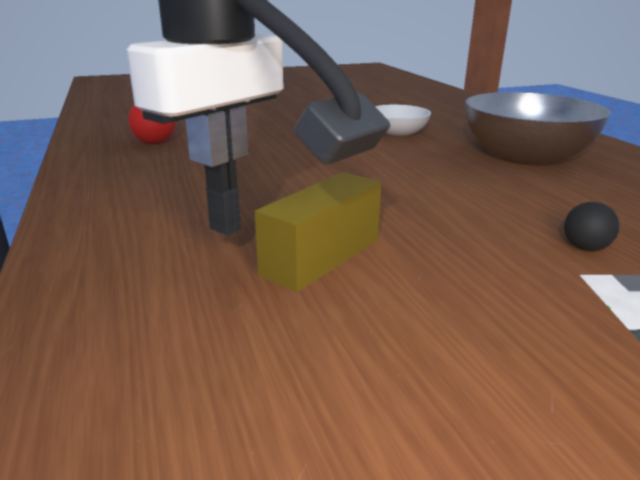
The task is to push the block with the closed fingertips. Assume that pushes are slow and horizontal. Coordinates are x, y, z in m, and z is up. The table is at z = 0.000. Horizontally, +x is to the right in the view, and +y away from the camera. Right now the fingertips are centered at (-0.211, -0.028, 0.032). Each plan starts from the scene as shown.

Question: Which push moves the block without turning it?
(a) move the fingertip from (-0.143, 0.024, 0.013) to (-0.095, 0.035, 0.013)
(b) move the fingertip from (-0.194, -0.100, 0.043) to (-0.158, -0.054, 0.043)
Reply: (b)

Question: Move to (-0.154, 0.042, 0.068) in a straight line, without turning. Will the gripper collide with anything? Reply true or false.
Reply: false

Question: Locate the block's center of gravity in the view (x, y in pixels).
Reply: (322, 226)

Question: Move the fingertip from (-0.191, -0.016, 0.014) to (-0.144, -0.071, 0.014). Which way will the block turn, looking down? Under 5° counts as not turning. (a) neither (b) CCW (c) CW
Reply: b

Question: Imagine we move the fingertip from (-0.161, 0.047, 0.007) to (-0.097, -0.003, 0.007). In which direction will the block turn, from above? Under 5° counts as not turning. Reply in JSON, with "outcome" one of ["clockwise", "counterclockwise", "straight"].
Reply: {"outcome": "clockwise"}

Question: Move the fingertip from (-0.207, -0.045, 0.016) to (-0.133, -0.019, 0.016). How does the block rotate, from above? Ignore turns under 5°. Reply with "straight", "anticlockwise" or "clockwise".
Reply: anticlockwise

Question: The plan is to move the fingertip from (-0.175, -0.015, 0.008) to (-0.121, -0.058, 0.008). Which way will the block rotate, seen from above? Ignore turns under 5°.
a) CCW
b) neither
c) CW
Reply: a

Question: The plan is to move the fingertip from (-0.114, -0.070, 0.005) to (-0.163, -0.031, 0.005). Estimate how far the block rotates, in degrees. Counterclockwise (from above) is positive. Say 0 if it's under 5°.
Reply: -42

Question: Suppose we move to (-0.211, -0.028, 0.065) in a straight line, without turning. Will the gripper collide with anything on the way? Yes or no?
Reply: No

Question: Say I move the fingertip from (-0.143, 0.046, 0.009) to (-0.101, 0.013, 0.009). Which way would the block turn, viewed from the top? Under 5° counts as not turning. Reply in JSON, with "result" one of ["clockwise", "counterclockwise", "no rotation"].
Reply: {"result": "clockwise"}

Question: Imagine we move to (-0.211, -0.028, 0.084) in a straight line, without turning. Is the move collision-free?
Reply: Yes.

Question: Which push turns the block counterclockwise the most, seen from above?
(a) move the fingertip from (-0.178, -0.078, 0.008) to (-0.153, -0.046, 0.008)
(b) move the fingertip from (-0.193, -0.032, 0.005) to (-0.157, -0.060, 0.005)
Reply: (b)

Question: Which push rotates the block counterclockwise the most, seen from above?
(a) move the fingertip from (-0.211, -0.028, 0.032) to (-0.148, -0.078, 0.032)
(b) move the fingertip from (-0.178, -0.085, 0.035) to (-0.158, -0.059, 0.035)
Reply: (a)
